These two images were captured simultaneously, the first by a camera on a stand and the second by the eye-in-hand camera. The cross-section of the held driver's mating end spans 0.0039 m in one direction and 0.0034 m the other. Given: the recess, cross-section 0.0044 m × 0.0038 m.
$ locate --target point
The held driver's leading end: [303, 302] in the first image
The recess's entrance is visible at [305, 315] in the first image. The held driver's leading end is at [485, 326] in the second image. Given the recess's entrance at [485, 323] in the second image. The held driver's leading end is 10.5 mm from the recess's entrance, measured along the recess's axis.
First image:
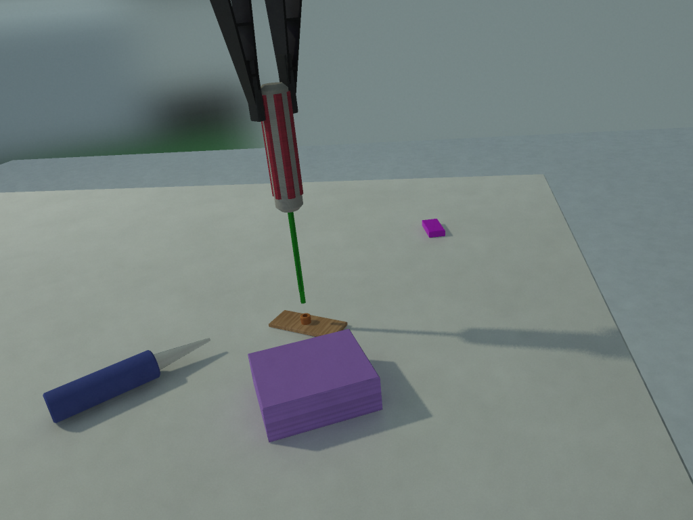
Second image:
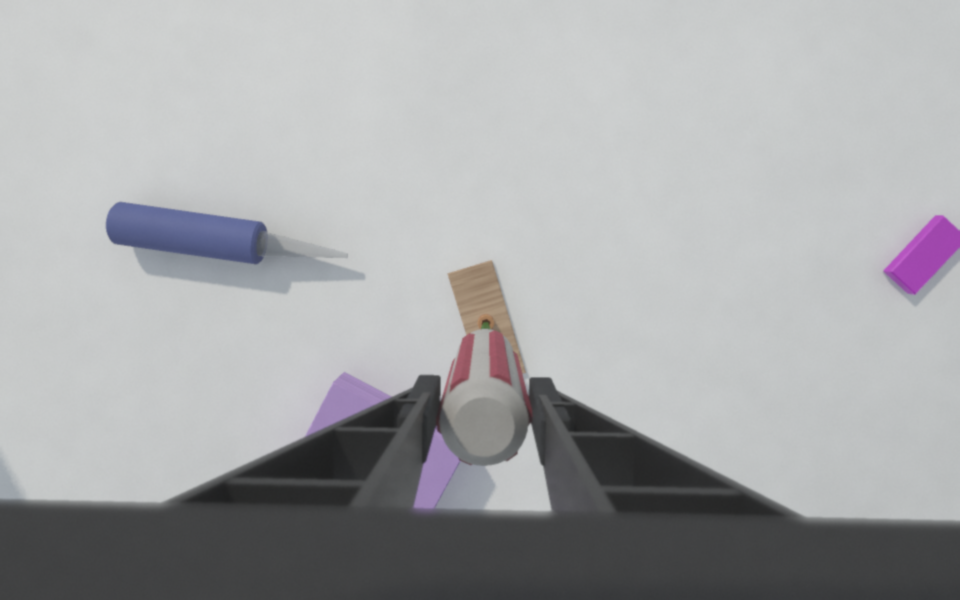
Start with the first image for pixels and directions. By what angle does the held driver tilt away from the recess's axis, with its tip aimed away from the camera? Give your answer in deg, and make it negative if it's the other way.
0
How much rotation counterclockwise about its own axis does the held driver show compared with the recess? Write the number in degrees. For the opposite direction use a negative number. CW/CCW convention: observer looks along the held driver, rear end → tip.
-18
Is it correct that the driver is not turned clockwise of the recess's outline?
No
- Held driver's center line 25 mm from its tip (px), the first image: [298, 270]
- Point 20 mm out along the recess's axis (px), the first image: [301, 290]
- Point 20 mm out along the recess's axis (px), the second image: [485, 329]
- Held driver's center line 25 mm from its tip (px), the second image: [485, 335]
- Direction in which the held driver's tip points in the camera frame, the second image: [0.01, -0.10, 1.00]
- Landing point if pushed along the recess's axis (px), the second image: [485, 323]
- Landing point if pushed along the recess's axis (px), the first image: [305, 315]
